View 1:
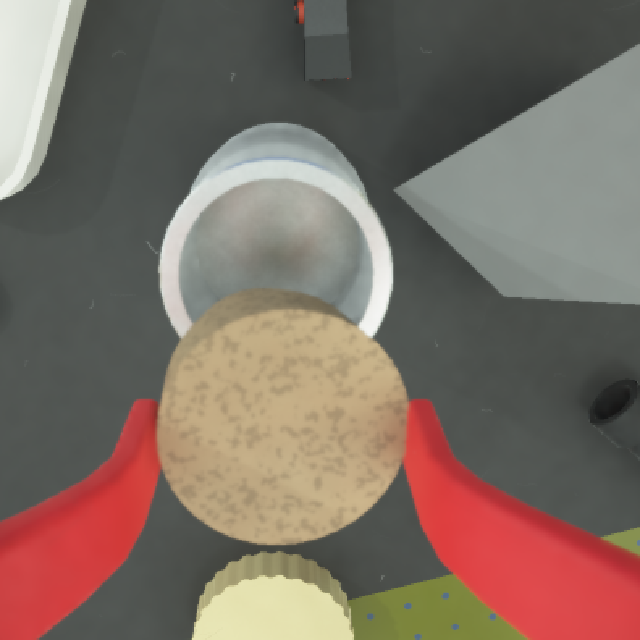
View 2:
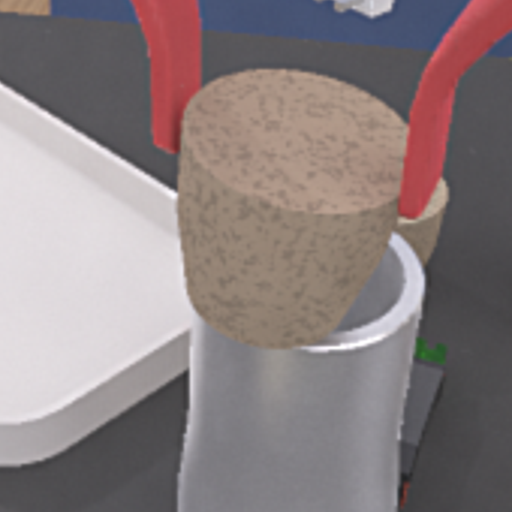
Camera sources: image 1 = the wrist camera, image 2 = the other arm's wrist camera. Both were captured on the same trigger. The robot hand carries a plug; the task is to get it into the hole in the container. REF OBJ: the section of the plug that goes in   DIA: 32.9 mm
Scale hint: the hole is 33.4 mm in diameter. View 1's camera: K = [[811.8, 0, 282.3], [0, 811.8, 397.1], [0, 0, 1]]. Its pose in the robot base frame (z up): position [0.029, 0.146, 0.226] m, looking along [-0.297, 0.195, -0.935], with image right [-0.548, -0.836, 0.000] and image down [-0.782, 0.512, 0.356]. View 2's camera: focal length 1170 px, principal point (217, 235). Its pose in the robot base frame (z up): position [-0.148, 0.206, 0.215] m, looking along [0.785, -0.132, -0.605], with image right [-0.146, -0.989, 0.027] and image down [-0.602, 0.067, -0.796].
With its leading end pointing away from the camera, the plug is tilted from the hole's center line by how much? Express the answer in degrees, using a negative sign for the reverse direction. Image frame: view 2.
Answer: +3
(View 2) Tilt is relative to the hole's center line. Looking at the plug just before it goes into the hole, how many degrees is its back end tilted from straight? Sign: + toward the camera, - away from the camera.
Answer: +3°
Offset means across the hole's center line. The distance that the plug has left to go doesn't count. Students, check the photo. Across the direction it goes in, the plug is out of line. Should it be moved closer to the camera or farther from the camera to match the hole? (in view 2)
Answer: Farther
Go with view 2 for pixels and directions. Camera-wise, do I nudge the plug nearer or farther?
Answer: farther
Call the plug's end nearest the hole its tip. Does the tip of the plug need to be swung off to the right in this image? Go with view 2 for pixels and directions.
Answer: Yes.
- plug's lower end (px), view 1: (261, 362)
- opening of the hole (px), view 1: (276, 278)
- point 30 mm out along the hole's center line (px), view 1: (274, 326)
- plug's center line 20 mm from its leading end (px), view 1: (275, 404)
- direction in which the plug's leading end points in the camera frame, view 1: [-0.13, -0.36, 0.93]
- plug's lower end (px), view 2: (265, 290)
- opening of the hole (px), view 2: (308, 269)
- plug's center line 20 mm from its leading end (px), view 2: (288, 194)
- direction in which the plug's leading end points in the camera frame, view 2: [-0.14, 0.75, 0.64]
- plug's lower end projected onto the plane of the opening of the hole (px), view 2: (264, 311)
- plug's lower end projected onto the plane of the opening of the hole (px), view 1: (262, 354)
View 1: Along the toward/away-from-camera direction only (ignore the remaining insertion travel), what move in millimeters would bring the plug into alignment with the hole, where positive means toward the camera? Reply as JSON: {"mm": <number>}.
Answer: {"mm": 13.7}
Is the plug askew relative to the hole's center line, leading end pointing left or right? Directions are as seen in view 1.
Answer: left
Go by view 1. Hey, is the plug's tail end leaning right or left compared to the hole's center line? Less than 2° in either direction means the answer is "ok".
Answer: right
